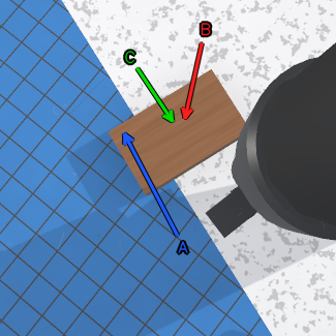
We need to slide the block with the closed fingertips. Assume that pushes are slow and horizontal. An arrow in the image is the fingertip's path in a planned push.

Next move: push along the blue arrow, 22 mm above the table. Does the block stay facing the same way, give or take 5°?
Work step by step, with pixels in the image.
The push goes from (177, 234) to (124, 134).
In the image, it goes mostly up.
The center of mass is at (179, 133).
The push's line passes left of the center of mass.
Pushing up, left of the center of mass, turns it clockwise.
Answer: No
